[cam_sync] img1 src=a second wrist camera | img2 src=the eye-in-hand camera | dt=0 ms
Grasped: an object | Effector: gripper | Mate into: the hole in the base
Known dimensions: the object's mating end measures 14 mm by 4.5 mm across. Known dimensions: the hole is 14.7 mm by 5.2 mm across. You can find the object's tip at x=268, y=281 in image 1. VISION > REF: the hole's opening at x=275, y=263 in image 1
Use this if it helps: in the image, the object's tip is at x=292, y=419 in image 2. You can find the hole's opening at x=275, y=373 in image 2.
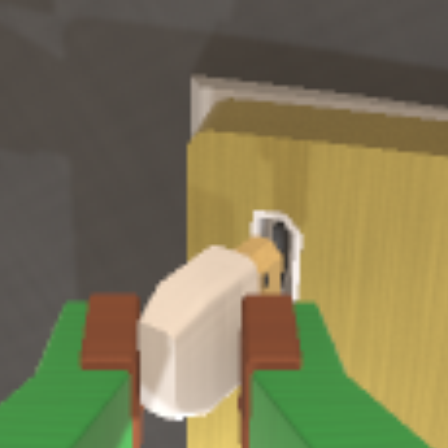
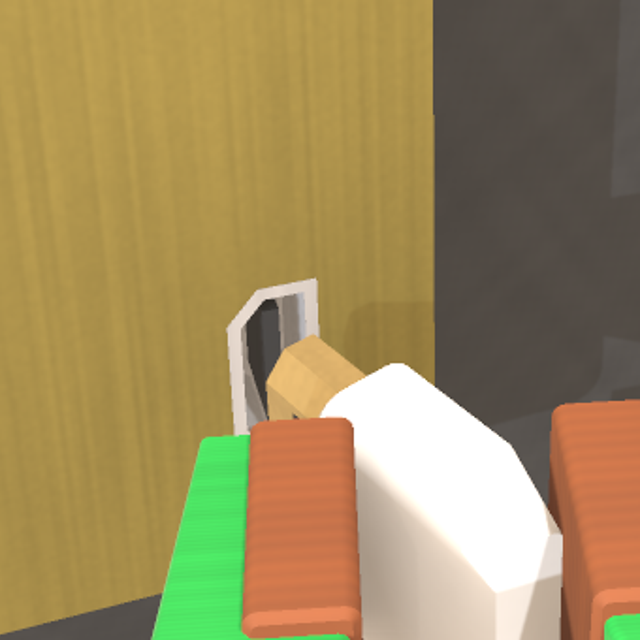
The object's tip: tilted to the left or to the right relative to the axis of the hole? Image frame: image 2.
left
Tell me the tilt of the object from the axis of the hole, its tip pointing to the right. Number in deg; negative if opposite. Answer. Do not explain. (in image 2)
-22
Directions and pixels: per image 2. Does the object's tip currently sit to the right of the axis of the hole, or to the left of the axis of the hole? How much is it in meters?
0.0000 m
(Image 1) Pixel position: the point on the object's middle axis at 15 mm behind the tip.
x=208, y=330
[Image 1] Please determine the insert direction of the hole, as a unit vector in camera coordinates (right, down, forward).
[0.24, -0.53, 0.82]
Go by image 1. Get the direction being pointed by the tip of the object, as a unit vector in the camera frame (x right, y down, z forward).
[0.58, -0.47, 0.67]
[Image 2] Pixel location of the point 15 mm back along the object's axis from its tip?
x=417, y=530
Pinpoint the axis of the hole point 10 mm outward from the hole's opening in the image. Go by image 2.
x=306, y=459
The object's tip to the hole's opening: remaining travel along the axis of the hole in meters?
0.0054 m
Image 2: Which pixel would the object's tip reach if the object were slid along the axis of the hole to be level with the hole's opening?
x=276, y=374
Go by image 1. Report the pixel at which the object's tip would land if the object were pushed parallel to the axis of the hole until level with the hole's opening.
x=275, y=262
